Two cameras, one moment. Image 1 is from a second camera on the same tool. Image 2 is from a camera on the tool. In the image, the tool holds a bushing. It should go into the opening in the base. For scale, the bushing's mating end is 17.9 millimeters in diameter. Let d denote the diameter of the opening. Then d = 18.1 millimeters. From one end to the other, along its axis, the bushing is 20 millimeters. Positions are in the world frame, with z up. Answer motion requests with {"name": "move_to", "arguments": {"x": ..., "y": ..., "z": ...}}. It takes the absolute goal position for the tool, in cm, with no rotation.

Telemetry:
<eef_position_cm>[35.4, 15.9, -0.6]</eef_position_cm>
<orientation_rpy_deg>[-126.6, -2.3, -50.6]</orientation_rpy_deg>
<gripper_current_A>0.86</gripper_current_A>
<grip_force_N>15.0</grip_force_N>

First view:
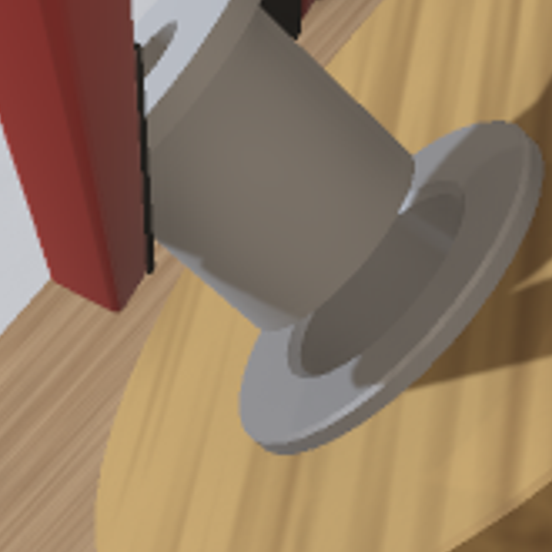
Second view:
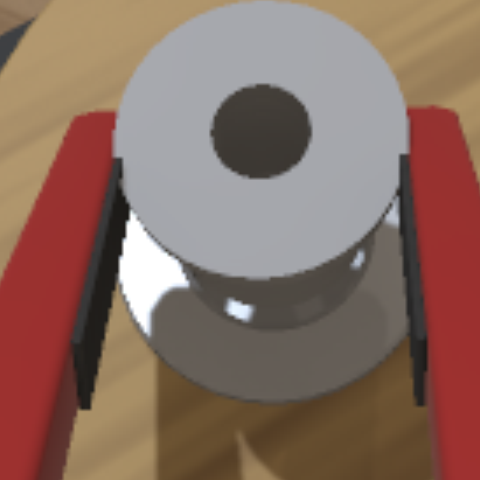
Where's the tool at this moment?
[35.4, 15.9, -0.6]
